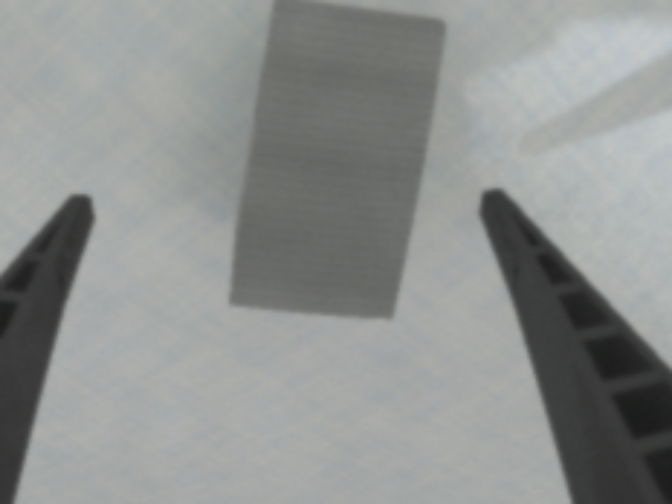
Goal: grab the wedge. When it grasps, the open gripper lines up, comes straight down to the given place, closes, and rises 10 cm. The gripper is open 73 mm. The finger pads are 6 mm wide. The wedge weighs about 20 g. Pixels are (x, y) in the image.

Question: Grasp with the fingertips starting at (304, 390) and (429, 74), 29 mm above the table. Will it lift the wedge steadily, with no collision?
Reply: No
